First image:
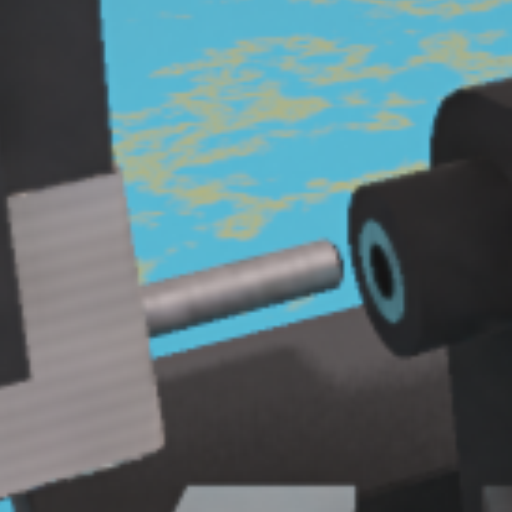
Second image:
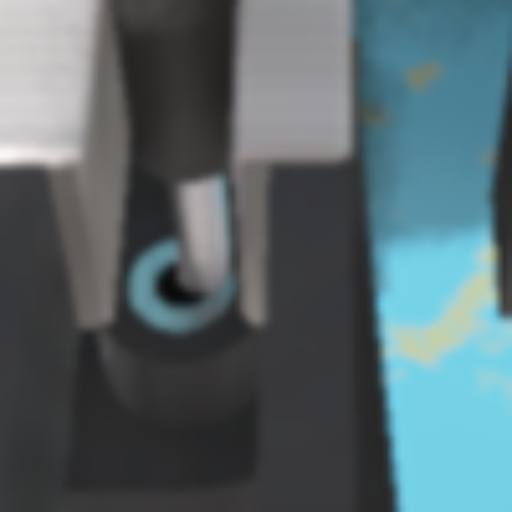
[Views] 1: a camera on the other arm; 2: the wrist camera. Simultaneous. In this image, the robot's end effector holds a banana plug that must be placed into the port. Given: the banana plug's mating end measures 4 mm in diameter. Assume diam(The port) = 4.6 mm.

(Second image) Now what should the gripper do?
Move the banana plug 1.9 mm left and 1.1 mm away from the camera. Then push it straight in.
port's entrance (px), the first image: [382, 271]
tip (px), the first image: [337, 261]
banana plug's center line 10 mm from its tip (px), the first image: [213, 294]
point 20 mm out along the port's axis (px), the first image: [128, 339]
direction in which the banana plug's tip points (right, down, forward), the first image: [0.90, -0.20, 0.39]
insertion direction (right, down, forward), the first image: [0.90, -0.20, 0.39]
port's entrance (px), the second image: [182, 284]
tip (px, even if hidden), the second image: [206, 274]
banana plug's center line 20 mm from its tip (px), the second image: [189, 116]
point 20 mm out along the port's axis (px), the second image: [162, 131]
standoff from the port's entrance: 2.8 mm
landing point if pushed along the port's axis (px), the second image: [208, 293]
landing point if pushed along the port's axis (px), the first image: [370, 253]
